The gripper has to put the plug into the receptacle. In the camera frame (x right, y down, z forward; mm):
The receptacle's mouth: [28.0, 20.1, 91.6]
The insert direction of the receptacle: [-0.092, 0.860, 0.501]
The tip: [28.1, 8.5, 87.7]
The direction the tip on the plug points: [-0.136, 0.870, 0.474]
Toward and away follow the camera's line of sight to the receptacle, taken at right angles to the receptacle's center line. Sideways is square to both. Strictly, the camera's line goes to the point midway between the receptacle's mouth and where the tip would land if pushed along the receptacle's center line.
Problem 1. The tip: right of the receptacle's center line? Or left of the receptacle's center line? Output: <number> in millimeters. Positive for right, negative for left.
-1.9
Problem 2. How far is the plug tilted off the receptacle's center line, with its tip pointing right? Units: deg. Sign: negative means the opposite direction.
-2
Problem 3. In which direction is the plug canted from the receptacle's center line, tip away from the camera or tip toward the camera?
toward
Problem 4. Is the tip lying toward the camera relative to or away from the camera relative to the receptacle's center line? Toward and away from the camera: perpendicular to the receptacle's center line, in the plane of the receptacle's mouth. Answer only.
away
